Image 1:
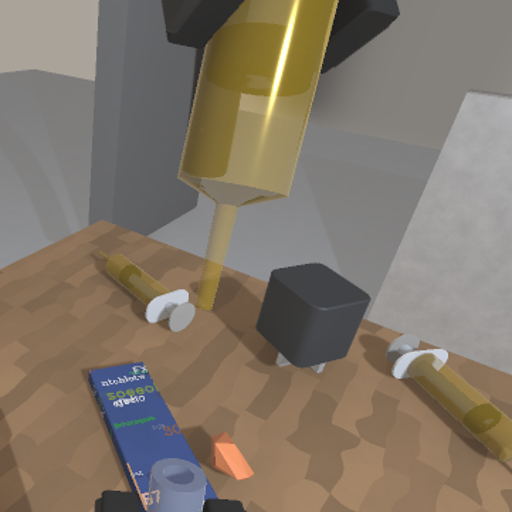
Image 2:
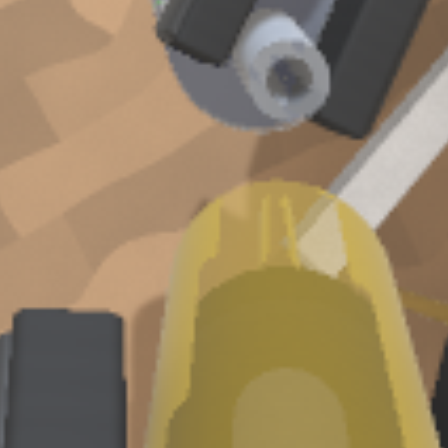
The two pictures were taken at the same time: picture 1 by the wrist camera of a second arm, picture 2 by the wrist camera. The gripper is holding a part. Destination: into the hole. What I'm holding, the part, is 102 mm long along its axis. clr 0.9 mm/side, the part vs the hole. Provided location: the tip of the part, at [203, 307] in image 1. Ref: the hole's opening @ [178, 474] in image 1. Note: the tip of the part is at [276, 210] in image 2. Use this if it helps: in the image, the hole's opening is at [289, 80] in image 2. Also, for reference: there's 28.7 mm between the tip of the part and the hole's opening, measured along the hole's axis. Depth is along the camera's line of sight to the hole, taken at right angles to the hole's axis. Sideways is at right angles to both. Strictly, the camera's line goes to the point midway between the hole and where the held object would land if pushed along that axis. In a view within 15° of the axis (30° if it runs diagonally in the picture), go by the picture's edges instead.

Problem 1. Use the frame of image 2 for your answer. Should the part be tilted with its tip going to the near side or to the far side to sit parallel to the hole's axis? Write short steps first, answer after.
Tip at [276, 210]
30 mm back along its center line: [283, 333]
If it were straight, that would be at [332, 335]
The difference has a component of 24.0 px to the near side
At about 12.91 px/mm, that's 24.0 / 12.91 = 1.9 mm
Its back end leans asin(1.9 / 30) = 4° that way, so its tip points to the far side
Answer: Near side
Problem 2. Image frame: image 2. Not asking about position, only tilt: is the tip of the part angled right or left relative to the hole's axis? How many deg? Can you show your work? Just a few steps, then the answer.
Tip at [276, 210]
30 mm back along its center line: [283, 333]
If it were straight, that would be at [332, 335]
The difference has a component of 41.6 px left
At about 12.9 px/mm, that's 41.6 / 12.9 = 3.2 mm
Its back end leans asin(3.2 / 30) = 6° that way, so its tip points right
Answer: Right, 6°
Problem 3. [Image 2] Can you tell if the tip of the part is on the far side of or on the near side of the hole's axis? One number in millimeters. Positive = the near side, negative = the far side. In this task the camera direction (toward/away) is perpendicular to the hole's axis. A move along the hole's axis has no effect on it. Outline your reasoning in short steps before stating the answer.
Image 2: tip at [276, 210], hole at [289, 80]
Image 1: tip at [203, 307], hole at [178, 474]
Let g be the gap along the axis, d the offset away from image 2's camera, and s the offset to the right in image 2
s ≈ -7.9 mm
In image 2 it looks 9.6 mm out along the axis: 0.27 g + 0.96 d + 0.08 s = 9.6
In image 1 it looks 28.5 mm out along the axis: 0.83 g + 0.2 d - 0.52 s = 28.5
Solving: g = 28.8 mm, d = 2.6 mm
Answer: -2.6
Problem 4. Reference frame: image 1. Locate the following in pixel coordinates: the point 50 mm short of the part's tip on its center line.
[272, 11]
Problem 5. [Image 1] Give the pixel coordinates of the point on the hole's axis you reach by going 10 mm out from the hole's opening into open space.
[185, 423]
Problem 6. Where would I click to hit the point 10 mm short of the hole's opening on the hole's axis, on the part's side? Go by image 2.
[303, 101]
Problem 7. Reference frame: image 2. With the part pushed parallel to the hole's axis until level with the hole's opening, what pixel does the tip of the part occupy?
[241, 131]
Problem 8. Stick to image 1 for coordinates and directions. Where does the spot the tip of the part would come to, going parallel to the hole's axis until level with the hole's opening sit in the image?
[184, 449]
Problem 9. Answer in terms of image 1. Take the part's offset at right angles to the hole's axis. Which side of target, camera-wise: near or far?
Far.
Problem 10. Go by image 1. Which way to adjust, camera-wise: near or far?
Near.
